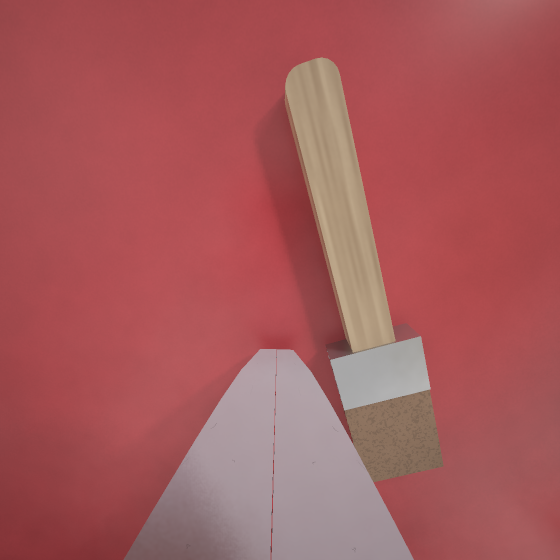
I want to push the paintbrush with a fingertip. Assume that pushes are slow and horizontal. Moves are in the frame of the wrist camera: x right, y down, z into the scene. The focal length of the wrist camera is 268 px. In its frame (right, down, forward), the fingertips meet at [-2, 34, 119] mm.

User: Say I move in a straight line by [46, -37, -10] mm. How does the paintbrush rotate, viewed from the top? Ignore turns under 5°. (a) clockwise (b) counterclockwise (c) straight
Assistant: a

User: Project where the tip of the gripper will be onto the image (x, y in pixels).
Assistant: [389, 272]

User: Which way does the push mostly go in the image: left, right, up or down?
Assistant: right

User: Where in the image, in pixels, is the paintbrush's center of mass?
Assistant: [368, 334]
